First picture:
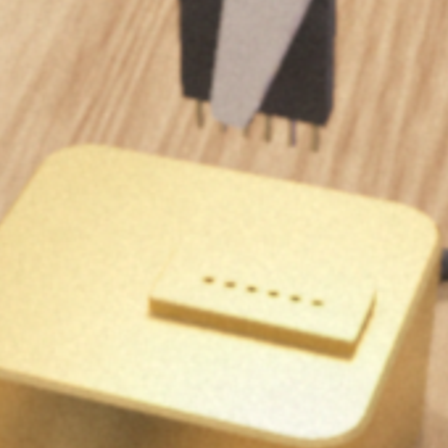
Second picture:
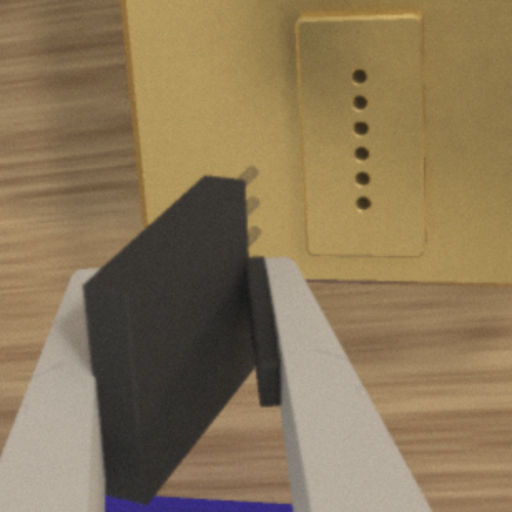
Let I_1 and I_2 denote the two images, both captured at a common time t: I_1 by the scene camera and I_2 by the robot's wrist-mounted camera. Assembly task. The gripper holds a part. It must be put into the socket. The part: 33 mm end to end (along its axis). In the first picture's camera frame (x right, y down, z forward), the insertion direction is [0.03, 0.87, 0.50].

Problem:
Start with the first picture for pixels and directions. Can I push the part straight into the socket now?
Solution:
No. Swing the part's tail end 3 degrees to the right and 13 degrees further from the camera, pivoting on its leading end. Shift the part 2 mm to the right and 8 mm further from the camera. Then slide it straight in.
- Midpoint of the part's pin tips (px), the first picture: [257, 137]
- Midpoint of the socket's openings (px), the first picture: [262, 291]
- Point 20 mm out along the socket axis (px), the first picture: [270, 183]
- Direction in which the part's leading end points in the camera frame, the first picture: [0.11, 0.73, 0.67]
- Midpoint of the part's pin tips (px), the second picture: [256, 246]
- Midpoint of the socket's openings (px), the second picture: [361, 141]
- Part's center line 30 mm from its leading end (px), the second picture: [130, 382]
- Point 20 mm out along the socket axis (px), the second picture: [347, 202]
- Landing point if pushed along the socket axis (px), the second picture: [294, 139]
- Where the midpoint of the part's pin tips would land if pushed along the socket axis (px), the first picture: [245, 320]
